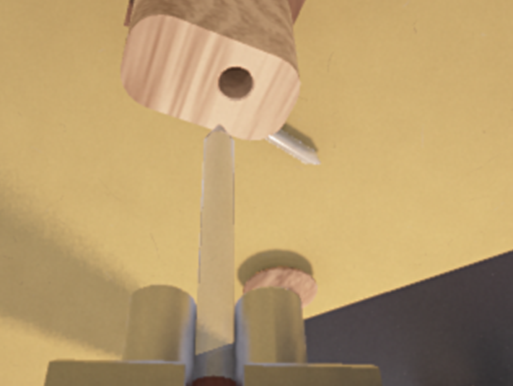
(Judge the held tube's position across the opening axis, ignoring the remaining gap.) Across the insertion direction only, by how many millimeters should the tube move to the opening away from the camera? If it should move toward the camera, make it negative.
+4.9 mm
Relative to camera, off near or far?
Near
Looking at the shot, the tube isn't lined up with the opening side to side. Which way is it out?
Left
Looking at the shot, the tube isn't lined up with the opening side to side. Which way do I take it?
Right
